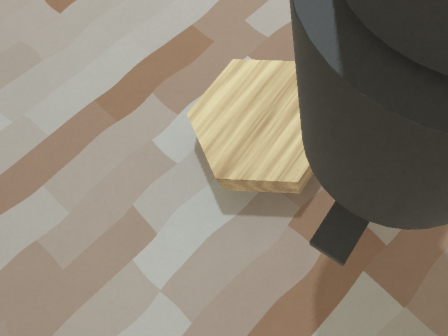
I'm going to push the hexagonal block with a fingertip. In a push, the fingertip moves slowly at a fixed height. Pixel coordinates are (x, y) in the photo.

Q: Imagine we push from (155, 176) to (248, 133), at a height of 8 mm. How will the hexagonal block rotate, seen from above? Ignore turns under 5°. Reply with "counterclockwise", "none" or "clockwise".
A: none
